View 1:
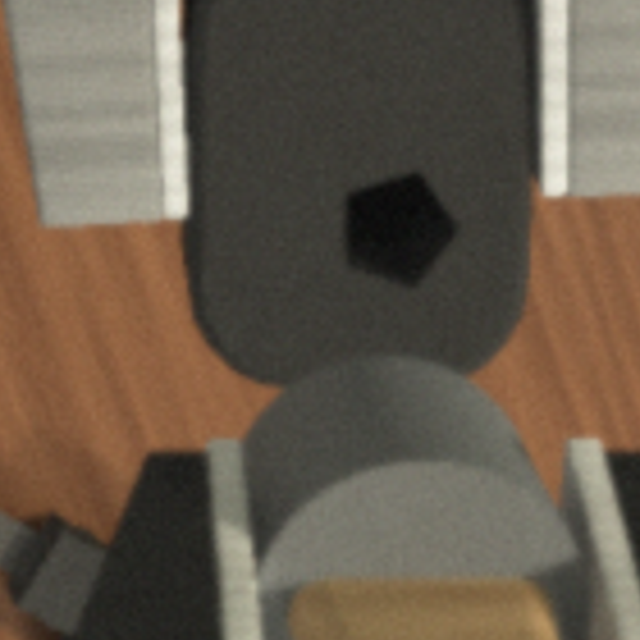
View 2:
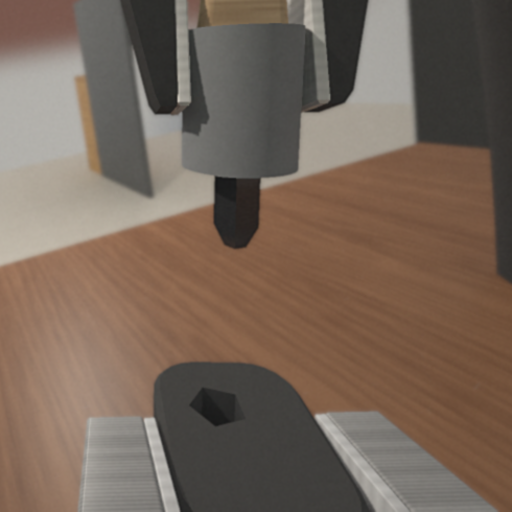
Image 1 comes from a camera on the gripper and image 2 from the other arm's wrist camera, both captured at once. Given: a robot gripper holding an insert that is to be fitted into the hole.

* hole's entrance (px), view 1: (396, 229)
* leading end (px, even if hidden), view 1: (359, 434)
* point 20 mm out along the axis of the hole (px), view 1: (428, 300)
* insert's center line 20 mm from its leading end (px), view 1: (392, 532)
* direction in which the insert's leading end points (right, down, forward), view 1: [0.00, -0.27, 0.96]
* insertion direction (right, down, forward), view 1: [0.01, -0.27, 0.96]
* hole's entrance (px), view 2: (217, 405)
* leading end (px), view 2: (235, 245)
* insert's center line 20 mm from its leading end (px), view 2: (238, 123)
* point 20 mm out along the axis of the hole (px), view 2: (220, 281)
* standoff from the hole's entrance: 22.5 mm
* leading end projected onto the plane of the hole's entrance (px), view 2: (231, 372)
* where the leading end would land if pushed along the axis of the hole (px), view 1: (330, 342)
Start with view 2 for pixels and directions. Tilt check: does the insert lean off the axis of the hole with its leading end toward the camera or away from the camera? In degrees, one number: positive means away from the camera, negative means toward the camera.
0.5
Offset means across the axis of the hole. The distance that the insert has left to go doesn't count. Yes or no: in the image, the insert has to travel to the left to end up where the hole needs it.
Yes
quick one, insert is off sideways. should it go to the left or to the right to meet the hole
to the left
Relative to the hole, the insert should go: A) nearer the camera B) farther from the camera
A
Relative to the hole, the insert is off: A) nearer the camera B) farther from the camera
B
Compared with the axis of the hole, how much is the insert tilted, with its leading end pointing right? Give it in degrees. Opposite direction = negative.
0.2
